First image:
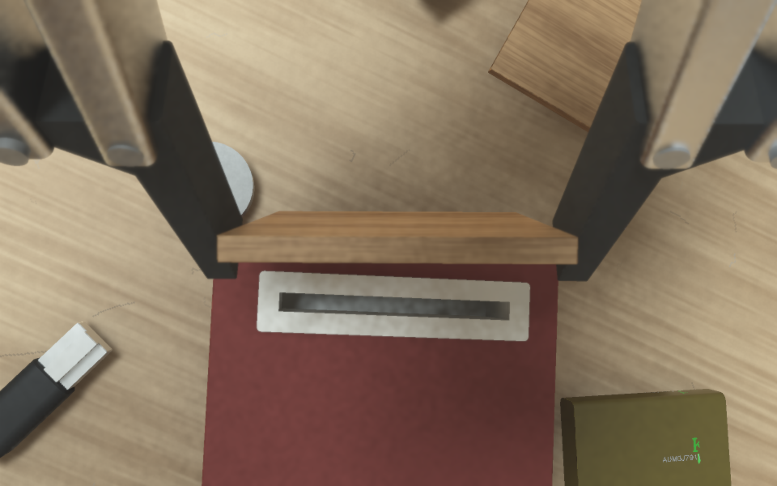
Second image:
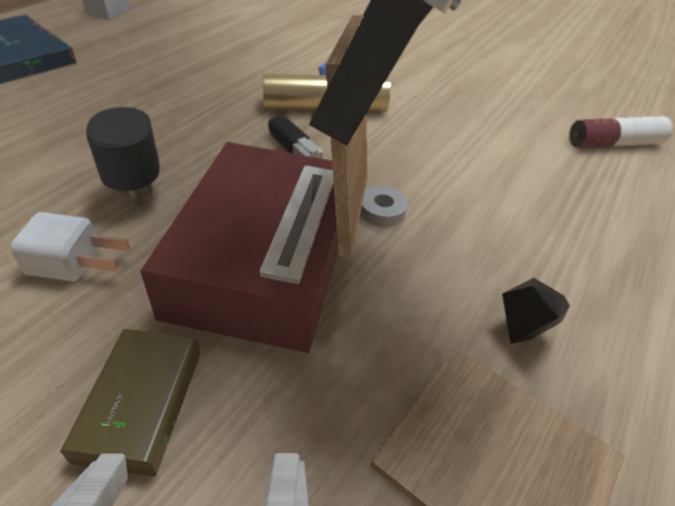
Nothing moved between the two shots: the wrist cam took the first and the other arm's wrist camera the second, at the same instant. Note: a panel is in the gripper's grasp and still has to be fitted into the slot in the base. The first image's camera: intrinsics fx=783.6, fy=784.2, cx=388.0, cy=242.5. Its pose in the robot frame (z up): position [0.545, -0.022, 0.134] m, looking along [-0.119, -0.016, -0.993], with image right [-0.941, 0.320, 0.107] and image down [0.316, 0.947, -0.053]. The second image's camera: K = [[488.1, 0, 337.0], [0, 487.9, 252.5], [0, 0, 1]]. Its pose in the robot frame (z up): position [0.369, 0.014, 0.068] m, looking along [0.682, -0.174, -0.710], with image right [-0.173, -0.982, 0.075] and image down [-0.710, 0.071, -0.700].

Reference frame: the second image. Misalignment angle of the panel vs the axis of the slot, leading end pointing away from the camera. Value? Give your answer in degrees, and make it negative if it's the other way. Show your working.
If it were straight, the panel would be seen about 50° from end-on
It's seen about 57° from end-on
Its rear end leans 57 - 50 = 7° further from the camera, so its leading end points nearer to the camera
So: -7

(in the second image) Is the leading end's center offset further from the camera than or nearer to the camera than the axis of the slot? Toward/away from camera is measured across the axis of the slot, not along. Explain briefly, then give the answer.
Leading end at (354, 212), slot at (302, 215)
Gap along the axis ≈ 5.9 mm
Pushed straight in, it lands at (353, 223)
Its miss has a component of 3.2 px nearer to the camera
Scale that way ≈ 1.56 px/mm
Offset = 3.2 / 1.56 = 2.1 mm
So: Nearer

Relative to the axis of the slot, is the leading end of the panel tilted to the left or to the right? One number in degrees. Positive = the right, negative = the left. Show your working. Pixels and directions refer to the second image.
Leading end at (354, 212)
50 mm back along its center line: (349, 93)
If it were straight, that would be at (369, 101)
The difference has a component of 19.9 px to the left
At about 2.88 px/mm, that's 19.9 / 2.88 = 6.9 mm
Its rear end leans asin(6.9 / 50) = 8° that way, so its leading end points to the right
So: 8

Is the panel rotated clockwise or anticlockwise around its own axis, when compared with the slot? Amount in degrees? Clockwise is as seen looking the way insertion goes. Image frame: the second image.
Anticlockwise, 3°
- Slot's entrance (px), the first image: (396, 306)
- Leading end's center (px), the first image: (397, 220)
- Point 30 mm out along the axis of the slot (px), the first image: (411, 310)
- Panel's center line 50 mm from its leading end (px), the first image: (397, 239)
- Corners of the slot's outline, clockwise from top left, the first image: (279, 292), (510, 301), (509, 320), (278, 311)
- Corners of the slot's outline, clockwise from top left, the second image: (313, 173), (323, 175), (289, 267), (276, 264)
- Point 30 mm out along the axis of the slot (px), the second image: (304, 156)
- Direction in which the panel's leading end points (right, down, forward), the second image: [0.06, 0.79, 0.61]
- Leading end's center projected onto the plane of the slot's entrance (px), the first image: (394, 222)

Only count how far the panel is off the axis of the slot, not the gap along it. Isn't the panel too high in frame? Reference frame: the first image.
Yes

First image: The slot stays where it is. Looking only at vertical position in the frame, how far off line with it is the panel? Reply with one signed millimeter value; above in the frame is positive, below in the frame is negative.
+22.0 mm

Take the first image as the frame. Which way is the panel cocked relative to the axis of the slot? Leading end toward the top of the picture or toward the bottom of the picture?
Up
